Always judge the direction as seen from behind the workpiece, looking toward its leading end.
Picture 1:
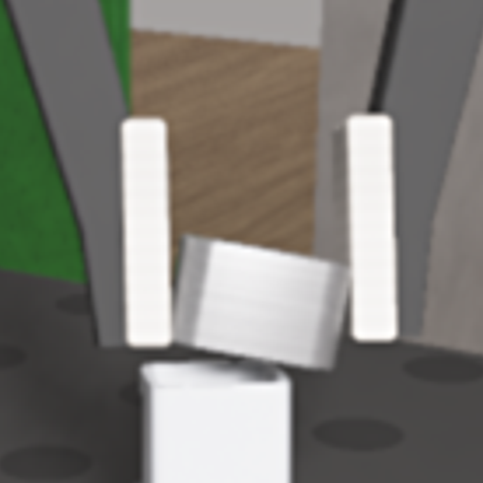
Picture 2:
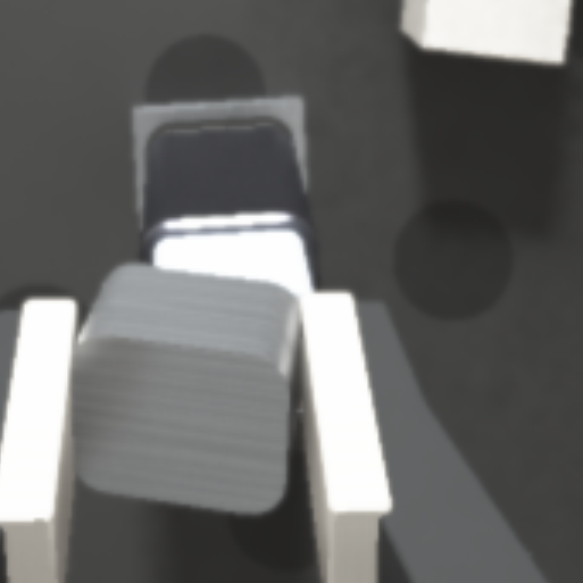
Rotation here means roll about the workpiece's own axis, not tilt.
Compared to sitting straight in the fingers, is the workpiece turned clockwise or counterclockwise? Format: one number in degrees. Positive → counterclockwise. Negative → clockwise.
-2.4
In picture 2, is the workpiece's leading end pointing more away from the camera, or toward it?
Away
